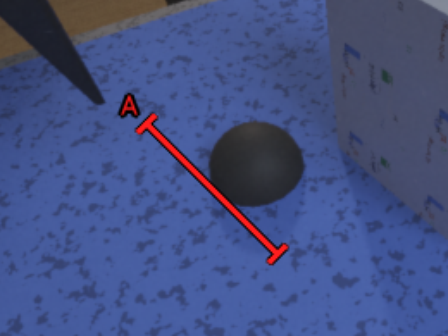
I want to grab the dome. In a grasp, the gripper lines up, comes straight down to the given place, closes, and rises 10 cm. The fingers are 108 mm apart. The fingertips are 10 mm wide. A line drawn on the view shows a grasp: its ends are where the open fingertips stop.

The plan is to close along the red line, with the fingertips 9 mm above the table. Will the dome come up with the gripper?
No
